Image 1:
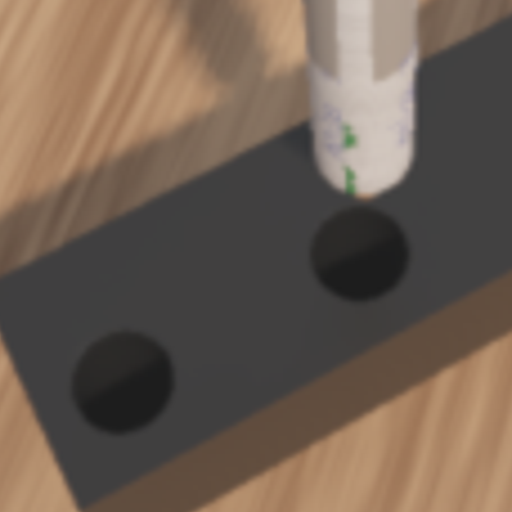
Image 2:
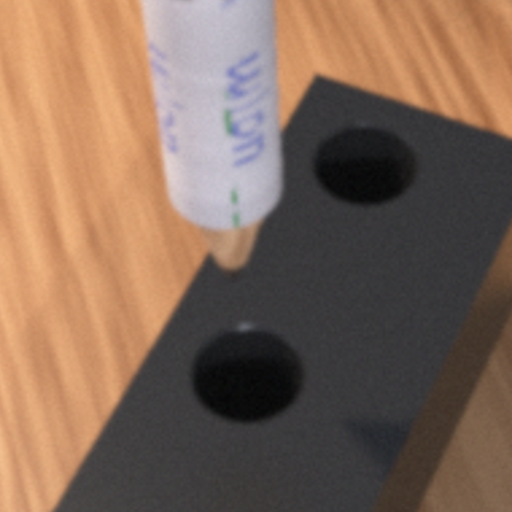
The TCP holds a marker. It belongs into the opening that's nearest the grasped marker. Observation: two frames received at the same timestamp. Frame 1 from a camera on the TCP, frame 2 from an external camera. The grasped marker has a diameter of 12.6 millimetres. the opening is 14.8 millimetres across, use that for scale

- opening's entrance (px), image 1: (359, 251)
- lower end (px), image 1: (364, 197)
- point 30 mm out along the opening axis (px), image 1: (356, 176)
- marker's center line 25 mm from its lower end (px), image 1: (362, 124)
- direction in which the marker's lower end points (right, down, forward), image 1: [0.01, 0.52, 0.86]
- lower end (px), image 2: (233, 277)
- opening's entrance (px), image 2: (248, 373)
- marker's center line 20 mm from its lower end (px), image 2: (223, 167)
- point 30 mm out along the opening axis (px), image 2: (236, 232)
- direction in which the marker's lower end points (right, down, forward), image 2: [0.02, 0.49, 0.87]
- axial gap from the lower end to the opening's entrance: 22 mm
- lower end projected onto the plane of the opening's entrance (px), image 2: (242, 377)
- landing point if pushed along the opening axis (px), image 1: (365, 251)

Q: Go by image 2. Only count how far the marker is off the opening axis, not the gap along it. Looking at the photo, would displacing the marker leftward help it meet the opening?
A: No

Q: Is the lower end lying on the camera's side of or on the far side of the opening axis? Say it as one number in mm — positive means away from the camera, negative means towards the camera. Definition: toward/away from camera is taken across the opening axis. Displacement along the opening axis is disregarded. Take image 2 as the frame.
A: -1

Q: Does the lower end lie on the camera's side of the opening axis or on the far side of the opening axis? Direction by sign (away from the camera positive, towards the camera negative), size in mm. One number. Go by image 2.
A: -1
